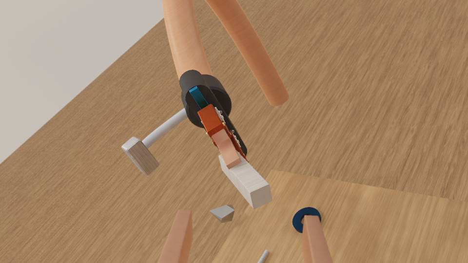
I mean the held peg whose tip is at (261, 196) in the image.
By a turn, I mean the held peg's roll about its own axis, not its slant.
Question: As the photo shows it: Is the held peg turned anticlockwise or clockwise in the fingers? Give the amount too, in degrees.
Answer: Clockwise, 17°

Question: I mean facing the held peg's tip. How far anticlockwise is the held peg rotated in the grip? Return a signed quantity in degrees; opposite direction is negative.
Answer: -17

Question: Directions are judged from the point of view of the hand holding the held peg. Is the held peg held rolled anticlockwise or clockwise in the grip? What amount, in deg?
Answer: Anticlockwise, 17°
